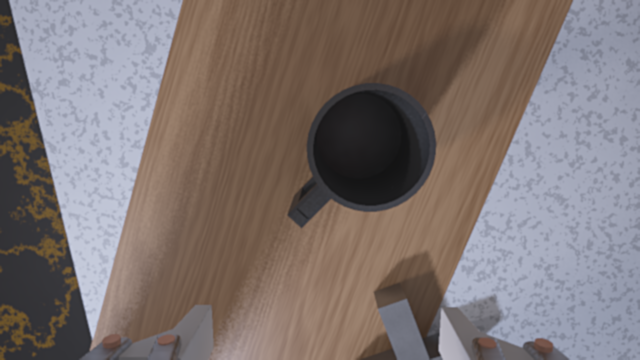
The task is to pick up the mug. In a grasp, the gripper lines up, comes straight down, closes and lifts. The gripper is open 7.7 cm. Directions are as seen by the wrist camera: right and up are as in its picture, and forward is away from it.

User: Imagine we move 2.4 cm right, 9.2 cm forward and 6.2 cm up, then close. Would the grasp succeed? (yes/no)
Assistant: yes
